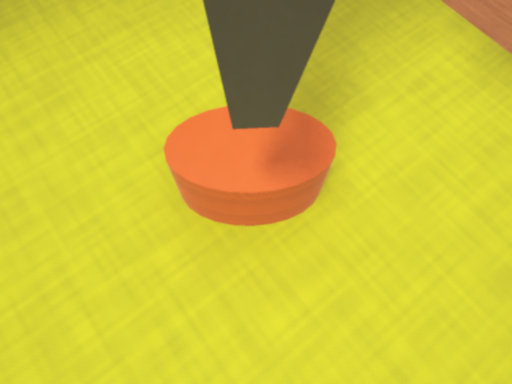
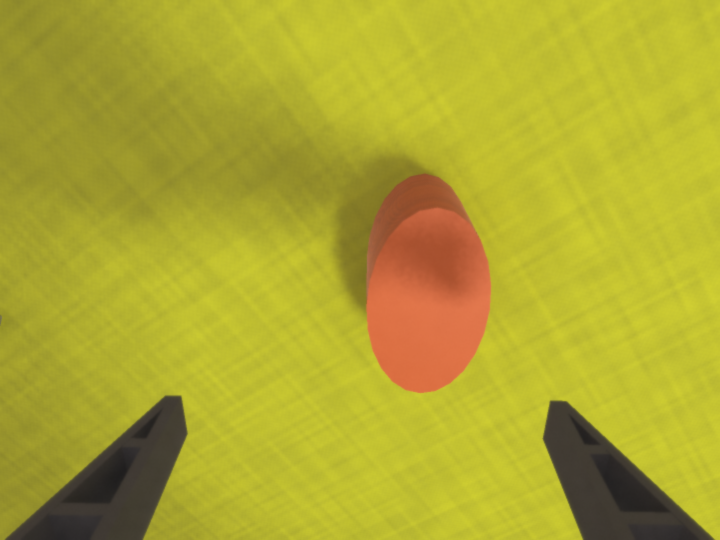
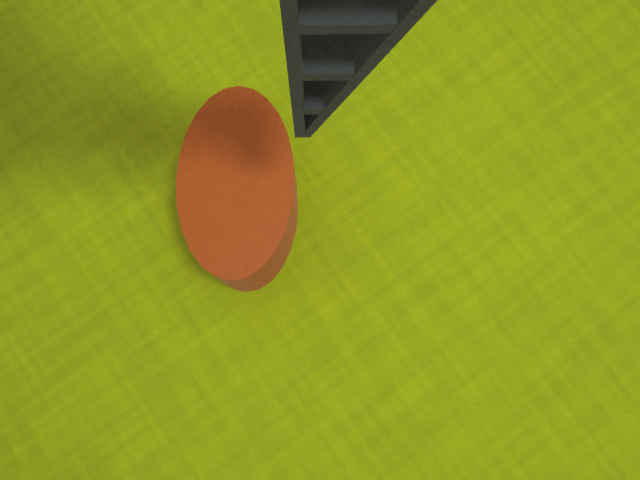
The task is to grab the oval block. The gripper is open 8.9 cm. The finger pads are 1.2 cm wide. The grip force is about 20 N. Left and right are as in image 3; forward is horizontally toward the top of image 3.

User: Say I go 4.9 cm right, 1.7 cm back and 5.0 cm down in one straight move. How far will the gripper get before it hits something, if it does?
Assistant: All the way
